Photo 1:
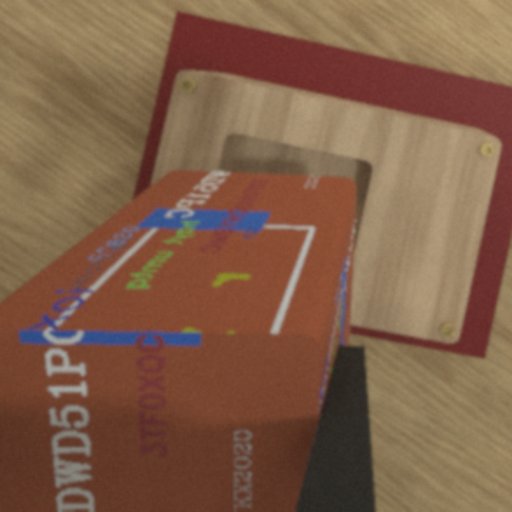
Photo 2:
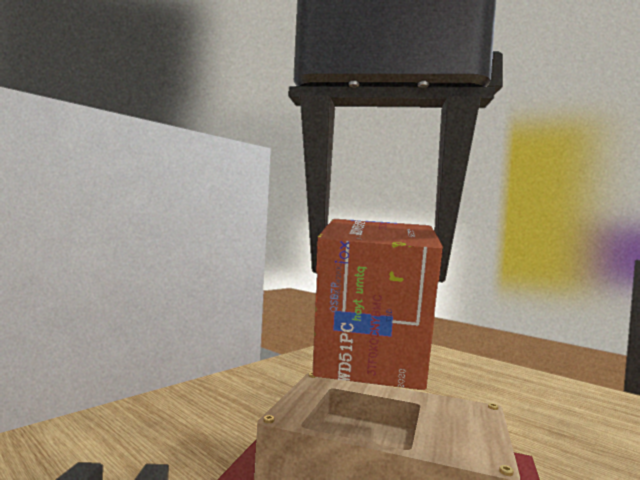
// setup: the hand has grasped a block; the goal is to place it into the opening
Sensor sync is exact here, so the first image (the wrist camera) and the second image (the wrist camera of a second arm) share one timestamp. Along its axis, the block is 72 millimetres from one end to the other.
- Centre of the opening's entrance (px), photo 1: (284, 220)
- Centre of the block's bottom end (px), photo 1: (261, 259)
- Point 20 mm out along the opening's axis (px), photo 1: (270, 235)
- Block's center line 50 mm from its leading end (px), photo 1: (198, 382)
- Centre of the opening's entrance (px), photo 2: (364, 414)
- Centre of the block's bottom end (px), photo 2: (370, 355)
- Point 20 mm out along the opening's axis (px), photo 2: (366, 380)
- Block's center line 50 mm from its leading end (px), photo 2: (377, 270)
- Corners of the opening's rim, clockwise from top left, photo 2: (330, 387), (421, 404), (411, 451), (299, 427)
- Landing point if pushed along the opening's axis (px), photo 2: (366, 417)
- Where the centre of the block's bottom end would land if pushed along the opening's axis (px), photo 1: (287, 227)

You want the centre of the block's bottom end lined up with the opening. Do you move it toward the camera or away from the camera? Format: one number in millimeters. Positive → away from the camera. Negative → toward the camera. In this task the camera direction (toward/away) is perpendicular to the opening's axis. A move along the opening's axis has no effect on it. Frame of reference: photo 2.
3

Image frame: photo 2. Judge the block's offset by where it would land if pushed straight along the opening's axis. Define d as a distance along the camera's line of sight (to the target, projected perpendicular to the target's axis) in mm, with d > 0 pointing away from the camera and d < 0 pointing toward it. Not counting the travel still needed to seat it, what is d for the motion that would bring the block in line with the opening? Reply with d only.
3

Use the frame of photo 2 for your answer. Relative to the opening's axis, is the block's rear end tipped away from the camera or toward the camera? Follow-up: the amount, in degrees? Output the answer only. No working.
Toward, 11°

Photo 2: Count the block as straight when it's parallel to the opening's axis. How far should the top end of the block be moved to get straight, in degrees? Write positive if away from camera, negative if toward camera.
+11°

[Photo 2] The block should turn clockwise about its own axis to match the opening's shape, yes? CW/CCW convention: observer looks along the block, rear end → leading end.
Yes
